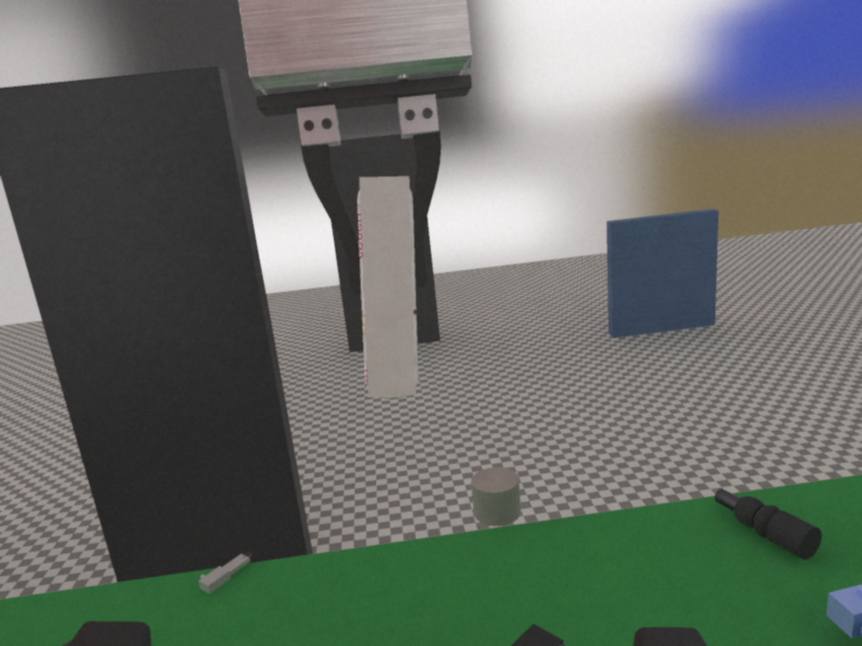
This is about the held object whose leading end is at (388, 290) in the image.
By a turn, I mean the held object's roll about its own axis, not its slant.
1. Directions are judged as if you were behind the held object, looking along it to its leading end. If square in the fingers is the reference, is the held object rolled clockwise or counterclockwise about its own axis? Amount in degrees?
counterclockwise, 5 degrees
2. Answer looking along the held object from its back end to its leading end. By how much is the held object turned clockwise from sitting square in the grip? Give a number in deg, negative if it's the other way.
-5
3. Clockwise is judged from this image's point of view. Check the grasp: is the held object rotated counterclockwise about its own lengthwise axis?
no
